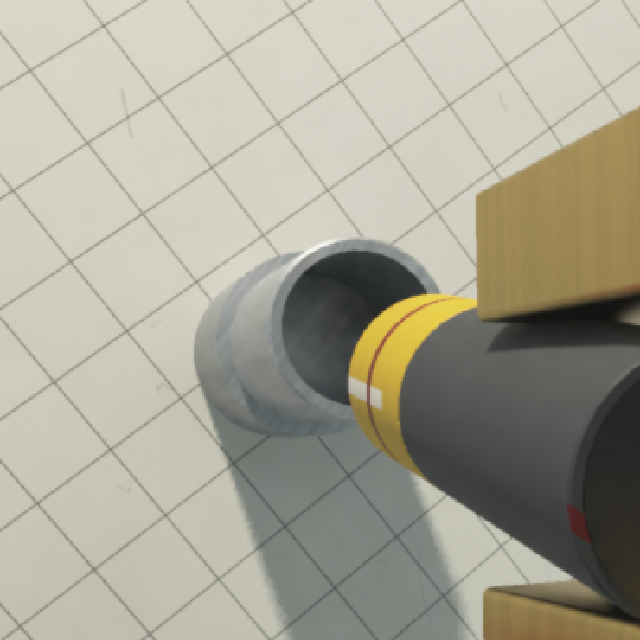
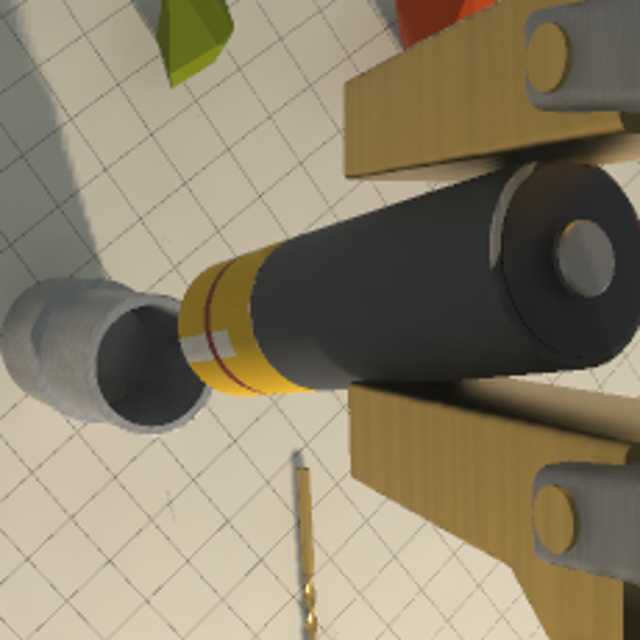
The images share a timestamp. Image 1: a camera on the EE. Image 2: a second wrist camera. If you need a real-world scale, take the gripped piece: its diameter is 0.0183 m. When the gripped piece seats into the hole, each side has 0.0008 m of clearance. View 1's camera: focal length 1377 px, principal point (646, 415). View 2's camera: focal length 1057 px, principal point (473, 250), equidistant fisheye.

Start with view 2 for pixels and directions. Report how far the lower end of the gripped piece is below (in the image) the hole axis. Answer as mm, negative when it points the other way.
-7.9
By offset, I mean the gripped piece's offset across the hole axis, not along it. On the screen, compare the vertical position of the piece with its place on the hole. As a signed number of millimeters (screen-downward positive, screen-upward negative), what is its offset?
-7.9 mm
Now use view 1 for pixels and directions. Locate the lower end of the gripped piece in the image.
(435, 381)
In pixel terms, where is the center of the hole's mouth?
(361, 328)
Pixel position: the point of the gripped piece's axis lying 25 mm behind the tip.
(509, 409)
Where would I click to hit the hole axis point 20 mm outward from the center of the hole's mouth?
(401, 315)
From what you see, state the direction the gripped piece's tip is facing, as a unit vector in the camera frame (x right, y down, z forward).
[-0.40, -0.12, 0.91]
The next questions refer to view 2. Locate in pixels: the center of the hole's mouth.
(153, 365)
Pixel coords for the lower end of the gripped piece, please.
(240, 327)
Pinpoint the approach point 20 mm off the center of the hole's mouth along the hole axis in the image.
(199, 377)
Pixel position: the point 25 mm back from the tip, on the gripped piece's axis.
(334, 309)
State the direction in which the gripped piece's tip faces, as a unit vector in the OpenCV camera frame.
[-0.61, 0.15, 0.78]
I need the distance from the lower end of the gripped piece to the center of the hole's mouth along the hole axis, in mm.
34.3
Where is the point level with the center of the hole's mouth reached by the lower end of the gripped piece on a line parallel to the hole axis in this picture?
(153, 316)
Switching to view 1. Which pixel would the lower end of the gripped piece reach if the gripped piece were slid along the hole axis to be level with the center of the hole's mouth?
(359, 391)
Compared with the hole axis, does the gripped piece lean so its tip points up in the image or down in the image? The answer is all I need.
up
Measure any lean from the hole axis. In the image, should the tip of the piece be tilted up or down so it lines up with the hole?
down
